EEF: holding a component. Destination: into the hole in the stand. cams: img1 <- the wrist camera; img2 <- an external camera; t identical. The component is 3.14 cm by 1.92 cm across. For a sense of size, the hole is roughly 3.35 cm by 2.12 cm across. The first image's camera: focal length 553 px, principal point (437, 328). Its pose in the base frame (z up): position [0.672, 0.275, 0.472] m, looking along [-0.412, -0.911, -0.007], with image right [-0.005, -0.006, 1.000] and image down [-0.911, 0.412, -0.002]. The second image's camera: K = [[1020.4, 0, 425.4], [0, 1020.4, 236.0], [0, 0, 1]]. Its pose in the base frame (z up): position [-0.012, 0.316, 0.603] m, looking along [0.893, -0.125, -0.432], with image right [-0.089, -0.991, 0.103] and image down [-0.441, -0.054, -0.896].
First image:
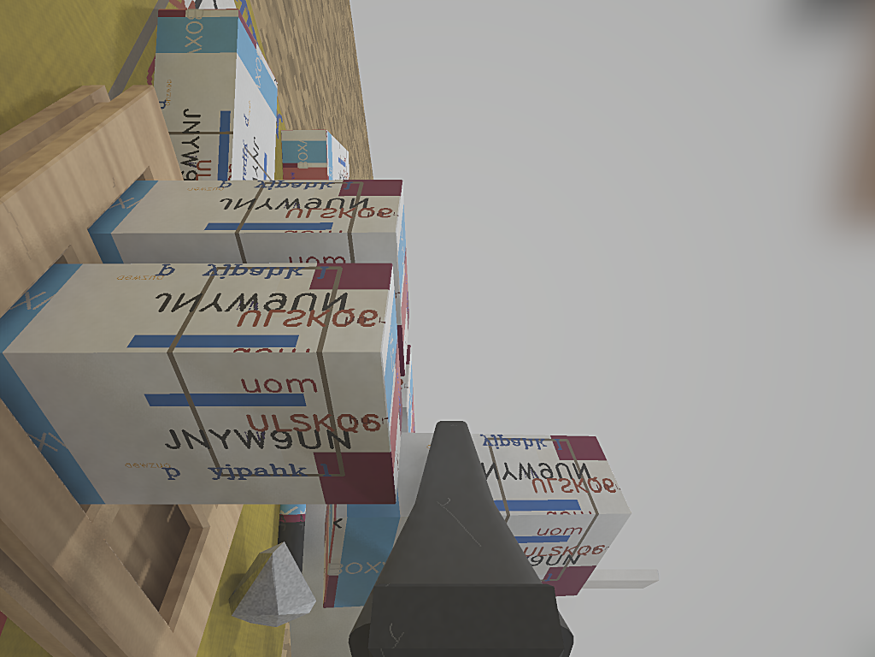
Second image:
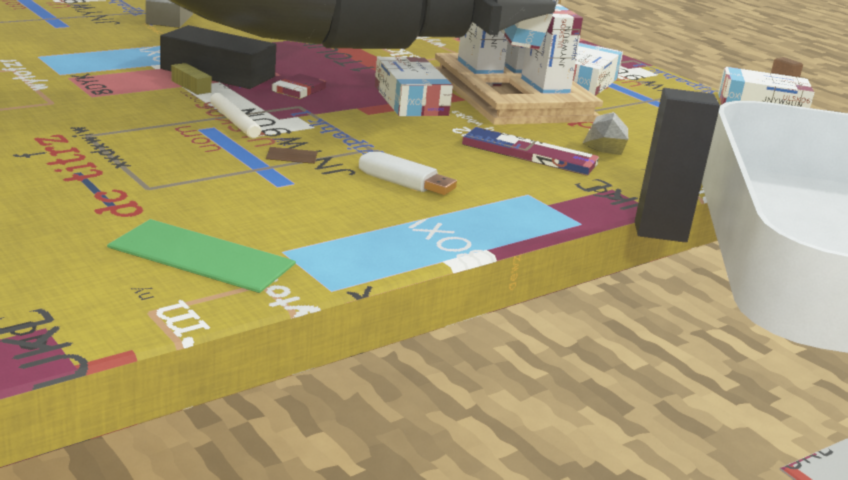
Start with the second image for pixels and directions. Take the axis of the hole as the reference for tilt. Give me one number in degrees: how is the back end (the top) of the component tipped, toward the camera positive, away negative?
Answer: +7°

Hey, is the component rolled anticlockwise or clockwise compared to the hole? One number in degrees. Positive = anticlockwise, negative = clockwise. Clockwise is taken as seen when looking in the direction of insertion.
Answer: -2

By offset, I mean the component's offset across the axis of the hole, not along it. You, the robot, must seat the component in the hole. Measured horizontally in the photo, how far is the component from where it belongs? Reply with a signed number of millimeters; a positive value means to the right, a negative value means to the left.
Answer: +2.1 mm

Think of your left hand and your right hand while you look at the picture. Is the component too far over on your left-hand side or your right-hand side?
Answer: It's too far over on the right-hand side.

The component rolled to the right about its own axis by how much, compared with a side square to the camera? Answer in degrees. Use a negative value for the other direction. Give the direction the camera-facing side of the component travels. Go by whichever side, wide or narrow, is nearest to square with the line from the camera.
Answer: +29

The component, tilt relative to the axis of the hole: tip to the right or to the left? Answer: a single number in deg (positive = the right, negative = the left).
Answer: -12

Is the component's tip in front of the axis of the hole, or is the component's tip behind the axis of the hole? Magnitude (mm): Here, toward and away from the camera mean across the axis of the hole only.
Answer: 1.0 mm behind

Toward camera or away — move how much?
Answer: 1.0 mm toward the camera.
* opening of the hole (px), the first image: (167, 531)
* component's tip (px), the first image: (328, 521)
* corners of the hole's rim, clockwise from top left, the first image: (160, 433), (207, 528), (173, 625), (109, 536)
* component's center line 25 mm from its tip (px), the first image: (450, 519)
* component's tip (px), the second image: (516, 35)
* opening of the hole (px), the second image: (505, 84)
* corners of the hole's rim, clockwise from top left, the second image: (479, 76), (509, 76), (532, 93), (501, 93)
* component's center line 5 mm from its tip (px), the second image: (518, 27)
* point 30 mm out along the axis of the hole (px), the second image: (512, 37)
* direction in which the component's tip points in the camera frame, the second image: [-0.29, 0.79, 0.53]
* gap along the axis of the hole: 31.3 mm
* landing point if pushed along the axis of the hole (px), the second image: (508, 84)
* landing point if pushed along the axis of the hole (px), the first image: (171, 521)
